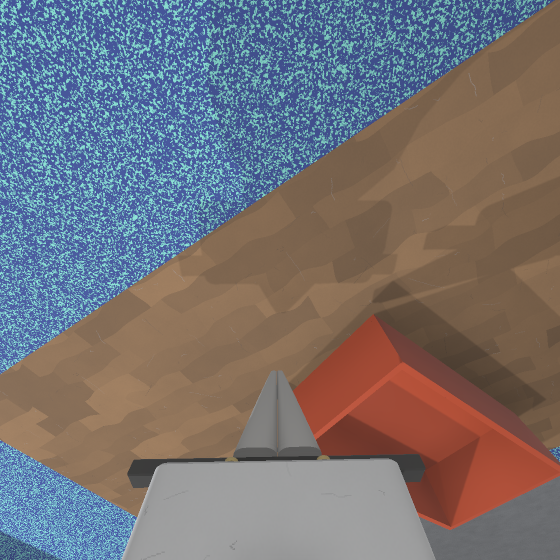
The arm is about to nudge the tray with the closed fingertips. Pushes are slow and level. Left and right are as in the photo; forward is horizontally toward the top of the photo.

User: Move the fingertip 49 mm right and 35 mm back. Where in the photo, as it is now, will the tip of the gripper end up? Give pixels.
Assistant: (356, 417)

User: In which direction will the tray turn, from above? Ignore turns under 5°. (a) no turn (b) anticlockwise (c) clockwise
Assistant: a

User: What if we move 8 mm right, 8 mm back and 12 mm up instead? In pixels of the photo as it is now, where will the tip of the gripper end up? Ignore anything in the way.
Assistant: (291, 404)

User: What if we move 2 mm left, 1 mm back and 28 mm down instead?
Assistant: (273, 344)

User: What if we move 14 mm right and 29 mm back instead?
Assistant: (299, 410)

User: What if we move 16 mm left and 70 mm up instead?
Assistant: (226, 545)

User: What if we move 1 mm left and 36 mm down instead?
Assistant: (275, 335)

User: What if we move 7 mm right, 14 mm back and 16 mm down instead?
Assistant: (288, 373)

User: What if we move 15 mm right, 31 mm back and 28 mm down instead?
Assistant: (297, 378)

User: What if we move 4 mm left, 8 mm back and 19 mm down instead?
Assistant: (270, 362)
